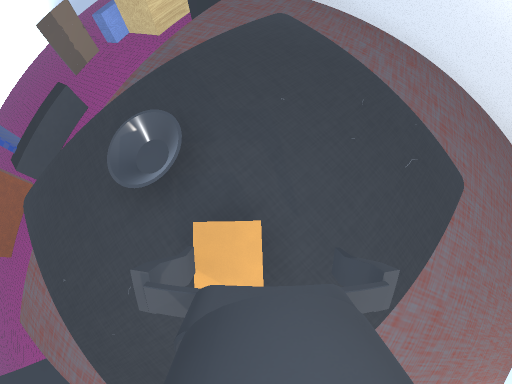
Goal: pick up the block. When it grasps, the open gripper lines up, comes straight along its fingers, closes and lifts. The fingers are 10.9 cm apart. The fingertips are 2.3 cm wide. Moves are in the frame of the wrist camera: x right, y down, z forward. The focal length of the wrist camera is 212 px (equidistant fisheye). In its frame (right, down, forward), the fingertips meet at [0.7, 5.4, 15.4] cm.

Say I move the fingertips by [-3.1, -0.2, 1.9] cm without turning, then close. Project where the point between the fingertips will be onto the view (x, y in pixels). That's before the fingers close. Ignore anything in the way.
[227, 253]

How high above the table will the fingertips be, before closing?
1.9 cm

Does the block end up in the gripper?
Yes

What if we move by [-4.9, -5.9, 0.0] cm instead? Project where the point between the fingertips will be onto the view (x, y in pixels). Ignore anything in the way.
[199, 184]
